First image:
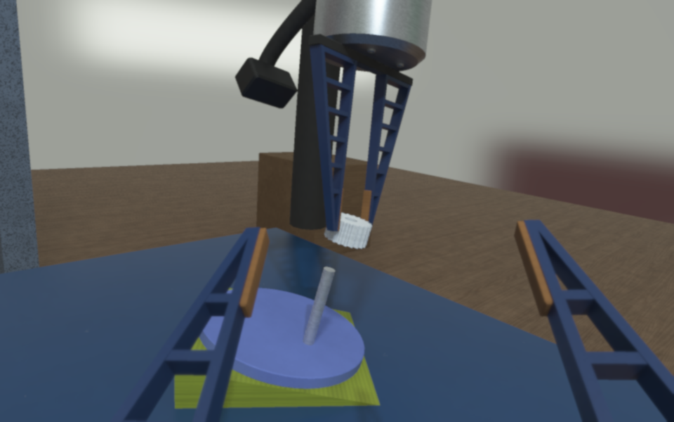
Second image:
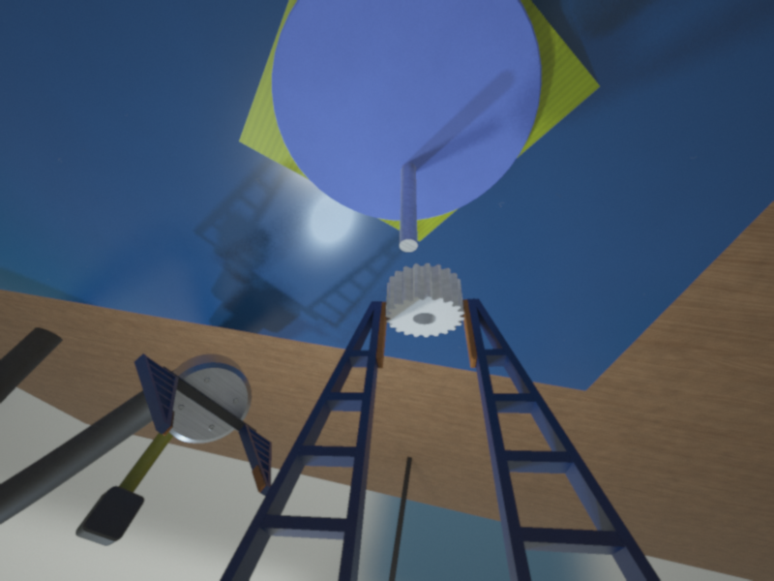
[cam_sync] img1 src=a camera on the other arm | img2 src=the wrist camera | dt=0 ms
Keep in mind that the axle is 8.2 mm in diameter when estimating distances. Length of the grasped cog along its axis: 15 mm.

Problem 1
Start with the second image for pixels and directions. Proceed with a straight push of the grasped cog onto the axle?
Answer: No. Shift the grasped cog 6 mm left and 1 mm to the near side. Then guide it straight on.
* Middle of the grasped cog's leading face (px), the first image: (345, 240)
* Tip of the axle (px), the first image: (329, 269)
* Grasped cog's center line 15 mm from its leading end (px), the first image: (351, 219)
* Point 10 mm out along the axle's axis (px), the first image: (333, 256)
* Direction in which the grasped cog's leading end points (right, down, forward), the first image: [-0.27, 0.94, 0.20]
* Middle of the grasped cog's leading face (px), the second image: (423, 286)
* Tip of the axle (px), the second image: (408, 245)
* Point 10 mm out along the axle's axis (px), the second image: (408, 262)
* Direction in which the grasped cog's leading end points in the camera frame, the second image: [0.04, -0.82, 0.58]
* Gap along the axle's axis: 22 mm
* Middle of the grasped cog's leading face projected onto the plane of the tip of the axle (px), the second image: (422, 246)
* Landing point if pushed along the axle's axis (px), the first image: (336, 269)
